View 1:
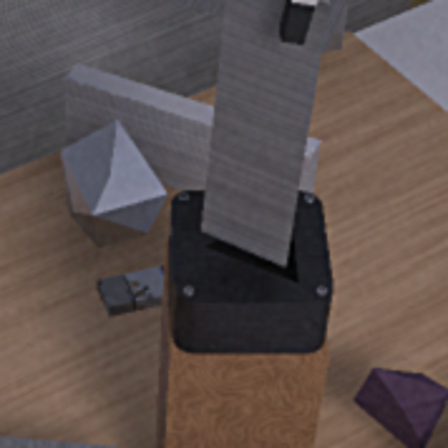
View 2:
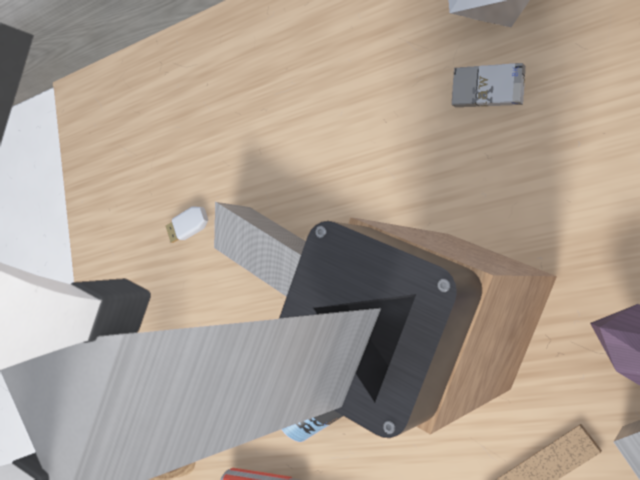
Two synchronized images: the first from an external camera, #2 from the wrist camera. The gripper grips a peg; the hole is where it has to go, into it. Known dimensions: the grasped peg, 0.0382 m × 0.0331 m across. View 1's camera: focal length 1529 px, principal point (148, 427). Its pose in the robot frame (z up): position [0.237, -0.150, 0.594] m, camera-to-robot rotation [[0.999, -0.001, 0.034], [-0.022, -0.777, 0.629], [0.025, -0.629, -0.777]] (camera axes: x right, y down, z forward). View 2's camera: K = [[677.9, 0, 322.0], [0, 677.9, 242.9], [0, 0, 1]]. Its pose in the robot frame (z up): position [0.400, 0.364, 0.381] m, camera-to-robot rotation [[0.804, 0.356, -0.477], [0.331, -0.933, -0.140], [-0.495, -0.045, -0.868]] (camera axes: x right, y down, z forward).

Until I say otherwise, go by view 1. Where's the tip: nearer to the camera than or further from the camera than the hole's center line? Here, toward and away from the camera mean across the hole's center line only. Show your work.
View 1: tip at (255, 232), hole at (264, 246)
View 2: tip at (335, 344), hole at (366, 334)
Let g be the gap along the axis, d the offset away from view 1's camera, and s the offset to the right in view 1
s ≈ -4.1 mm
In view 1 it looks 5.0 mm out along the axis: 0.72 g + 0.69 d = 5.0
In view 2 it looks 11.7 mm out along the axis: 0.44 g - 0.59 d - 0.67 s = 11.7
Solving: g = 12.5 mm, d = -5.8 mm
So: Nearer
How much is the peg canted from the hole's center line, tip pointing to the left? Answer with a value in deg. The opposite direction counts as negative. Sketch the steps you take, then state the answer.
Tip at (255, 232)
50 mm back along its center line: (269, 136)
If it were straight, that would be at (266, 136)
The difference has a component of 3.3 px to the right
At about 2.65 px/mm, that's 3.3 / 2.65 = 1.2 mm
Its rear end leans asin(1.2 / 50) = 1° that way, so its tip points to the left
So: +1
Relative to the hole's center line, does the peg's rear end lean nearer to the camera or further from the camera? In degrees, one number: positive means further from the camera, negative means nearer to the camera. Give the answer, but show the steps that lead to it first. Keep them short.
If it were straight, the peg would be seen about 47° from end-on
It's seen about 47° from end-on
Its rear end leans 47 - 47 = 0°
So: 0
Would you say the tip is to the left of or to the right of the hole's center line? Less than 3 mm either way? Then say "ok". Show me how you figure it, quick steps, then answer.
Tip at (255, 232), hole at (264, 246)
Gap along the axis ≈ 12.4 mm
Pushed straight in, it lands at (253, 254)
Its miss has a component of 10.1 px to the left
Scale that way ≈ 2.44 px/mm
Offset = 10.1 / 2.44 = 4.1 mm
So: Left
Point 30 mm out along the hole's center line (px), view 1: (270, 191)
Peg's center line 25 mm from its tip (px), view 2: (300, 350)
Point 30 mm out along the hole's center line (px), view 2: (326, 341)
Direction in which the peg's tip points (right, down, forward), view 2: [0.47, 0.05, 0.88]
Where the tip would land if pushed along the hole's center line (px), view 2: (350, 341)
